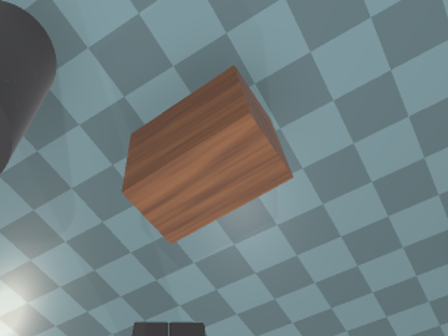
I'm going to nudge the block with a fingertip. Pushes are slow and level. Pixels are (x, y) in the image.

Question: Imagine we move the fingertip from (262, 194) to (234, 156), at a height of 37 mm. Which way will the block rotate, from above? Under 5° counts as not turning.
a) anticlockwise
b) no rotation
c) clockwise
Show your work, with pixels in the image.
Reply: In the image, it goes mostly up.
The center of mass is at (203, 153).
The push's line passes right of the center of mass.
Pushing up, right of the center of mass, turns it counterclockwise.
Answer: a
